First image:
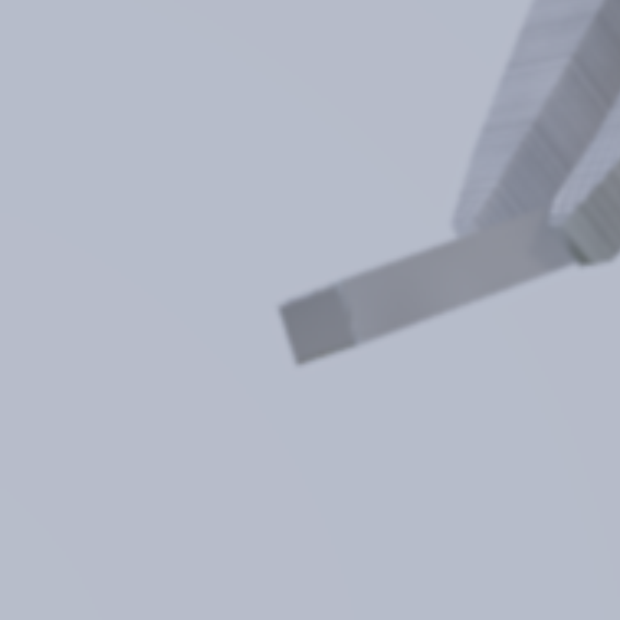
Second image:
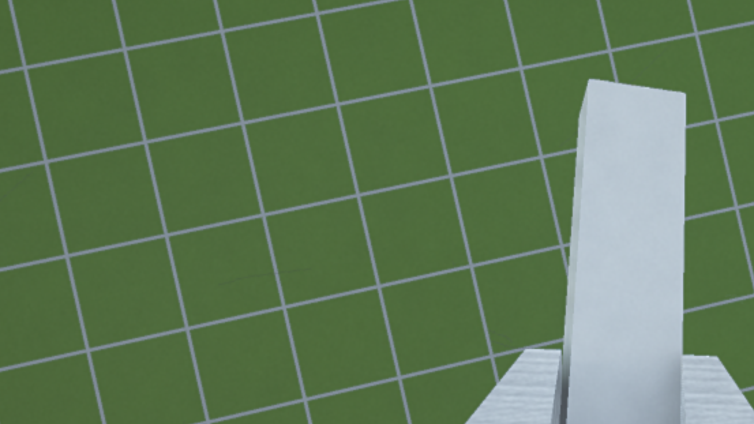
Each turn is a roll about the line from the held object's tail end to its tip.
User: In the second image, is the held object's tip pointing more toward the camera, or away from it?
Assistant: Away

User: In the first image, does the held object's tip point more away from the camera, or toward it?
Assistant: Toward

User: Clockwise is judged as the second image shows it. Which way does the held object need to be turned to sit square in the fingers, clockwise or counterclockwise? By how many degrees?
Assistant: Counterclockwise, 10°
